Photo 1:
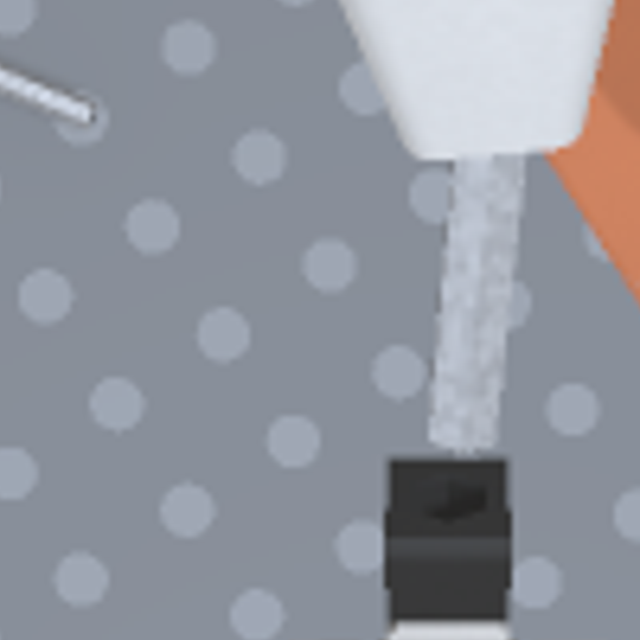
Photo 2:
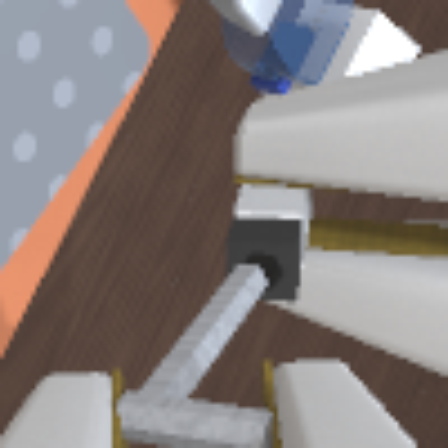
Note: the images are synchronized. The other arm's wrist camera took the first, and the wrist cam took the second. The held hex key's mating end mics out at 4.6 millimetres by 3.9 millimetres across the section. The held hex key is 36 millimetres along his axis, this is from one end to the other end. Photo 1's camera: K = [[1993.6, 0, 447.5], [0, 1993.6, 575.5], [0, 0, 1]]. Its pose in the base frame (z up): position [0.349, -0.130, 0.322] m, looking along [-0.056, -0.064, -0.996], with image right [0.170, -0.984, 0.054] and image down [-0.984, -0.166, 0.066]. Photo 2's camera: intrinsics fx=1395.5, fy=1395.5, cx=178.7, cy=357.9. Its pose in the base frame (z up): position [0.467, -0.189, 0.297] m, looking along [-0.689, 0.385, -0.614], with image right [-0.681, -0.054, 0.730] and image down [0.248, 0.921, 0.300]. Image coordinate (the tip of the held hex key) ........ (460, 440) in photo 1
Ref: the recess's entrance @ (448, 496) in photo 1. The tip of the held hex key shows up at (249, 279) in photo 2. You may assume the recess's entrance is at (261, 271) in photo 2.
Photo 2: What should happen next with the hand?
Swing the held hex key's back end 11 degrees to the right and 3 degrees away from the viewer, pivoting on its tip. Move the held hex key 1.2 mm to the right and 0.5 mm away from the viewer. Then push it straight in.
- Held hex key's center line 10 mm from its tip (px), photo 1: (476, 280)
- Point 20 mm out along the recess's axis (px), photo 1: (448, 195)
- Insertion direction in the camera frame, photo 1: [0.00, 0.79, 0.61]
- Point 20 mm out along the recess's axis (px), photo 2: (241, 363)
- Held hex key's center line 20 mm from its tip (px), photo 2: (193, 355)
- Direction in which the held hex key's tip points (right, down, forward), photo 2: [0.33, -0.43, 0.84]
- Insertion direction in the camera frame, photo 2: [0.15, -0.53, 0.84]
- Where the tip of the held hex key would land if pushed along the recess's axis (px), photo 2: (252, 265)
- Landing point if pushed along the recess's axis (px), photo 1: (459, 486)

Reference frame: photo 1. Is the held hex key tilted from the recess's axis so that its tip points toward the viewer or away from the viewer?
Toward

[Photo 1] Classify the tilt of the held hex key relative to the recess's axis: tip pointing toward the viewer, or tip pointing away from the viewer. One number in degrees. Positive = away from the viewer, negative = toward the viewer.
-10
